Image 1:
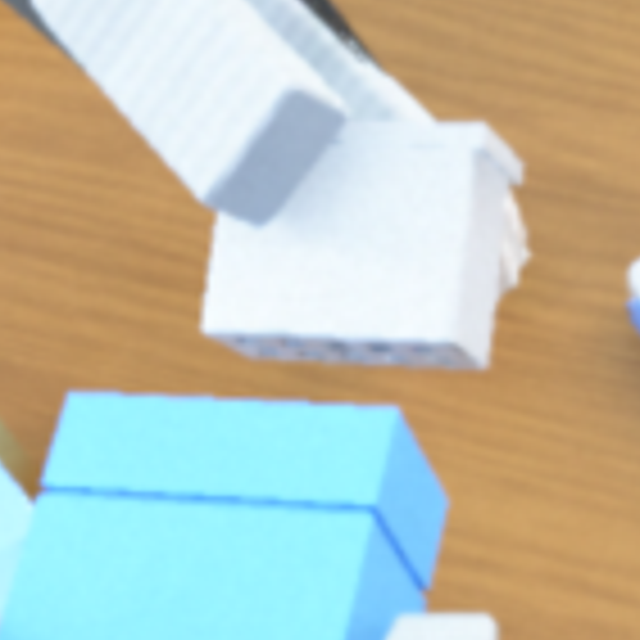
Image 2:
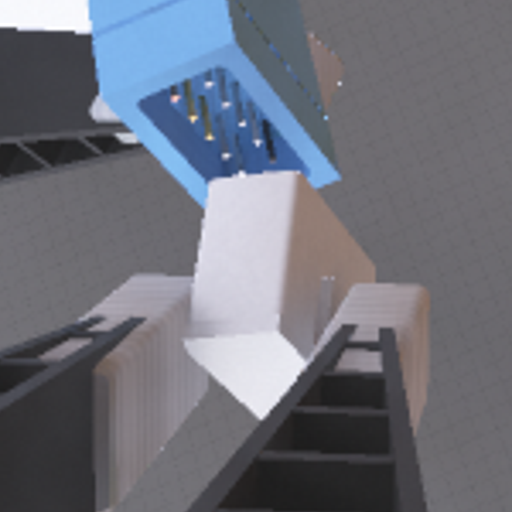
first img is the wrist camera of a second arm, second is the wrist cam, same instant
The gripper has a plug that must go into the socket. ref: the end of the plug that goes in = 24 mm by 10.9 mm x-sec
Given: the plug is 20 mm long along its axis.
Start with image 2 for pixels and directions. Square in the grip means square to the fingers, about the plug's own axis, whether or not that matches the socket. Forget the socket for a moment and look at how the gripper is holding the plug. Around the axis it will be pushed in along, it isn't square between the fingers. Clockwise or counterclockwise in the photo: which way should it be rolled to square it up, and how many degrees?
clockwise, 16 degrees
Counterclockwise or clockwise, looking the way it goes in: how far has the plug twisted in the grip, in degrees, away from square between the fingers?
counterclockwise, 16 degrees
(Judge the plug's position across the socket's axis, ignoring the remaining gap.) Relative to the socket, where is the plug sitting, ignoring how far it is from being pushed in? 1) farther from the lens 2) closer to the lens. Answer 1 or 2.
1
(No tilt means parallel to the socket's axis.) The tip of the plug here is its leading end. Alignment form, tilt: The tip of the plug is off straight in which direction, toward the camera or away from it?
The tip is off straight by 7° toward the camera.
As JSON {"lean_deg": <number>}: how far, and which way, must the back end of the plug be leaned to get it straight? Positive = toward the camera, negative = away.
{"lean_deg": 7}
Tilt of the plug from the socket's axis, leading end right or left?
Right
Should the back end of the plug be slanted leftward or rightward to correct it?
It should be slanted rightward.
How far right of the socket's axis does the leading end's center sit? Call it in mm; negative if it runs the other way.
5.7
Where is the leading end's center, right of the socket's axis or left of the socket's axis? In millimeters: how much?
Right, 5.7 mm
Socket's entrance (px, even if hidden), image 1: (261, 447)
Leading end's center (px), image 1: (345, 351)
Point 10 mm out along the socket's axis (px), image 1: (287, 348)
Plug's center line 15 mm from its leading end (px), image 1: (365, 190)
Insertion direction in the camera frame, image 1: [-0.17, 0.89, -0.41]
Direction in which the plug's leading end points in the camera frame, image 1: [-0.11, 0.99, -0.12]
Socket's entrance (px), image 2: (228, 140)
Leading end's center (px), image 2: (296, 225)
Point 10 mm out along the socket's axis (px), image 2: (241, 208)
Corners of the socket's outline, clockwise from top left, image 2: (133, 102), (224, 63), (314, 175), (231, 210)
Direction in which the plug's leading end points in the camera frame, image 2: [0.03, -0.87, 0.49]
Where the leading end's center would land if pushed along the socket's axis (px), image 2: (277, 139)
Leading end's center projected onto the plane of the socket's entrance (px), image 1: (314, 476)
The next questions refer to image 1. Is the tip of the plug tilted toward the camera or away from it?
away
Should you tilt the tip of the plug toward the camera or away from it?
toward
